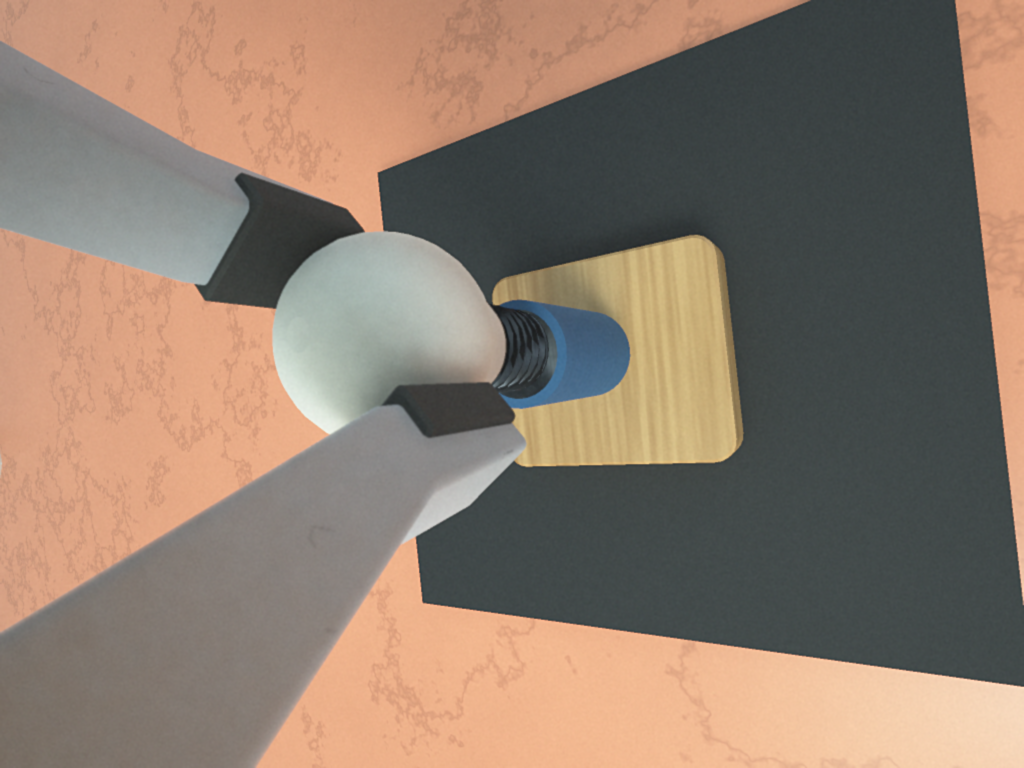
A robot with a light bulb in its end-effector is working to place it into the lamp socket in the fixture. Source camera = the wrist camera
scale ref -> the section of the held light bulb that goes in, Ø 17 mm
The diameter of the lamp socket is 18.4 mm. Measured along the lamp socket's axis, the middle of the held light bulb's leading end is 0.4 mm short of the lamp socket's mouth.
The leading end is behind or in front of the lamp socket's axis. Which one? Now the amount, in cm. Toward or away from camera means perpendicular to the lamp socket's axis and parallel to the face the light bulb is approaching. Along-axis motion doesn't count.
behind, 0.04 cm
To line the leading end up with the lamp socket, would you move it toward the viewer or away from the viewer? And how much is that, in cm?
toward, 0.04 cm
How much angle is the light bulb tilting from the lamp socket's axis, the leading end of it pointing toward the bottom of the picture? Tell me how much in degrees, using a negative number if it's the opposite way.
2
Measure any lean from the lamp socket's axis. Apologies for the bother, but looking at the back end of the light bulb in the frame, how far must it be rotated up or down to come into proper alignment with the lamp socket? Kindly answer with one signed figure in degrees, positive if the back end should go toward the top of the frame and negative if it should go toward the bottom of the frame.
-2°
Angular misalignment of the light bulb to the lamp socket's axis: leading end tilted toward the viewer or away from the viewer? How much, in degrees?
toward, 1°
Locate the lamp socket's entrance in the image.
(517, 354)
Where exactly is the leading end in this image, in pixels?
(514, 350)
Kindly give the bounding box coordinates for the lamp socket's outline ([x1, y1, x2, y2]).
[480, 309, 557, 398]
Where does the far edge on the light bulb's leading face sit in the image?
(483, 350)
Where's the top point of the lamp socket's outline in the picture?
(517, 309)
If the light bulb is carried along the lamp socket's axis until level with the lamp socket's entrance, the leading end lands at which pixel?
(515, 350)
